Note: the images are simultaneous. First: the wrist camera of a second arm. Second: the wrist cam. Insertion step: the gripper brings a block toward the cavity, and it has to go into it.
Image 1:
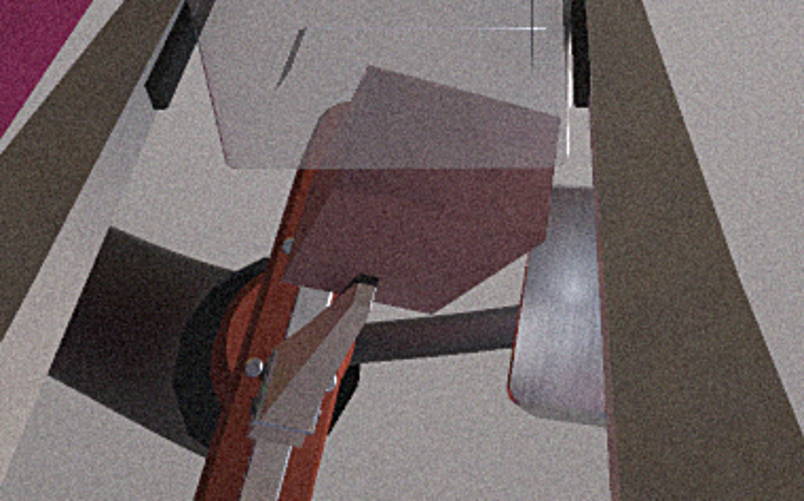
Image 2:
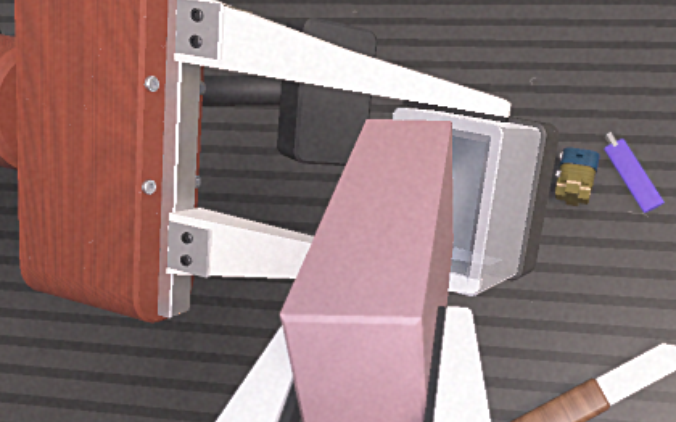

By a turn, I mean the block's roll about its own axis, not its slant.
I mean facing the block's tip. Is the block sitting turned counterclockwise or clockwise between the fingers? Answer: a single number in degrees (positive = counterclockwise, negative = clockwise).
0.0
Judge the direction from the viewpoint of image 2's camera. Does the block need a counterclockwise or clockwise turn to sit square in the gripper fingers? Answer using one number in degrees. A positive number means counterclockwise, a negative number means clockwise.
0.0
